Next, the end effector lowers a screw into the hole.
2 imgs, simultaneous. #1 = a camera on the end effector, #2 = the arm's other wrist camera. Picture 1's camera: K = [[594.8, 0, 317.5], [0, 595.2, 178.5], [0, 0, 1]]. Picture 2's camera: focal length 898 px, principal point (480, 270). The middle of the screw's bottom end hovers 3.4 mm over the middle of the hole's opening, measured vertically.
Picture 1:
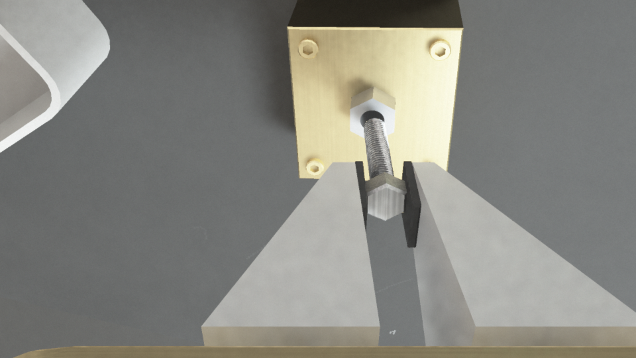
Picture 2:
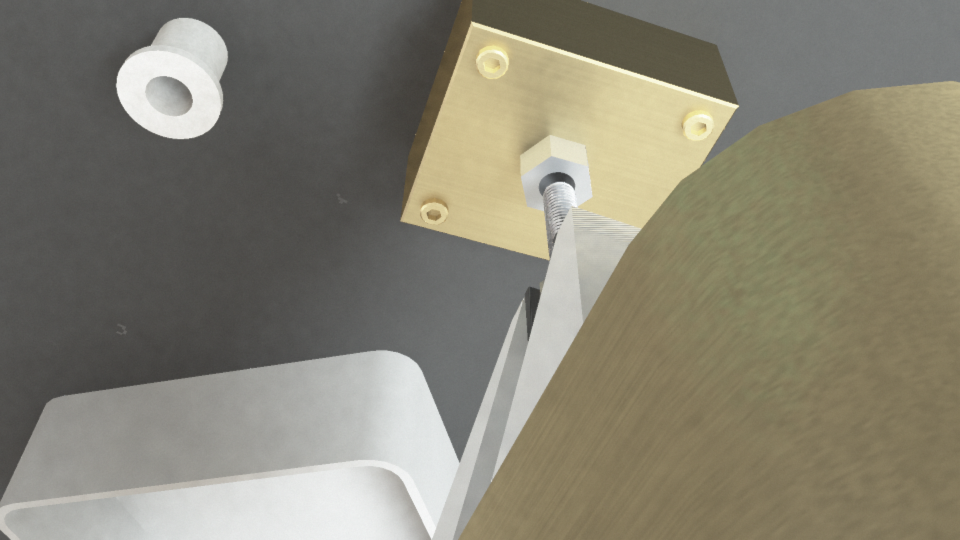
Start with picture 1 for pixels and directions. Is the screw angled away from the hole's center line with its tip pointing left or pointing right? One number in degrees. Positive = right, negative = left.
-7
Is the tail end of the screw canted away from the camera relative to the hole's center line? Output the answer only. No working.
no
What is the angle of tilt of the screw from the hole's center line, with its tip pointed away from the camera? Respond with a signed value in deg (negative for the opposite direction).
2
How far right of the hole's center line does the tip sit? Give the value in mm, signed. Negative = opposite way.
0.7
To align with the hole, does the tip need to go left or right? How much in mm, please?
0.7 mm left
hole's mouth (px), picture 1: (372, 120)
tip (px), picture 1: (374, 127)
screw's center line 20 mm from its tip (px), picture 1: (380, 169)
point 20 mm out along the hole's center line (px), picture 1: (368, 163)
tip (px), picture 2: (559, 195)
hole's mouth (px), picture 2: (556, 186)
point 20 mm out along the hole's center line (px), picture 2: (562, 260)
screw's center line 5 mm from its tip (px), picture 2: (561, 210)
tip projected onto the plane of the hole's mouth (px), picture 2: (558, 183)
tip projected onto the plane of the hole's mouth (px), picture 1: (374, 120)
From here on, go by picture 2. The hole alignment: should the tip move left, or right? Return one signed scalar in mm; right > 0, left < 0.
-0.2
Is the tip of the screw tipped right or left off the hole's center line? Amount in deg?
2° left
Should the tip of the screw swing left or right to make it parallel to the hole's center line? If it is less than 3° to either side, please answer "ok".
ok
